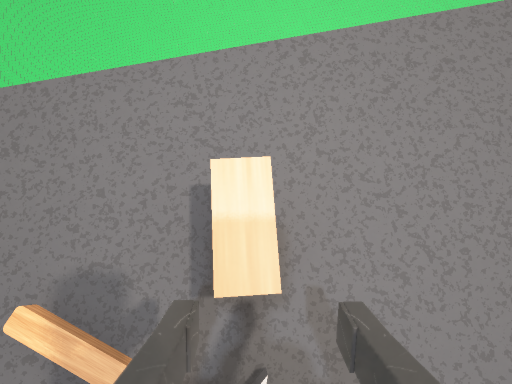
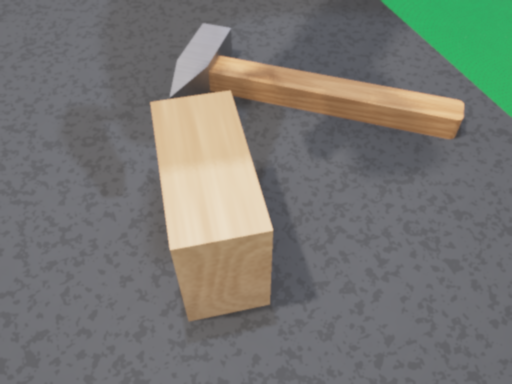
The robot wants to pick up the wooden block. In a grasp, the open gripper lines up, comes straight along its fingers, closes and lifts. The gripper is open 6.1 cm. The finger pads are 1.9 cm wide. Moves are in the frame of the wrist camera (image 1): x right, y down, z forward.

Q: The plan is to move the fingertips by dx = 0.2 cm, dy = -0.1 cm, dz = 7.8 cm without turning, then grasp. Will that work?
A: No
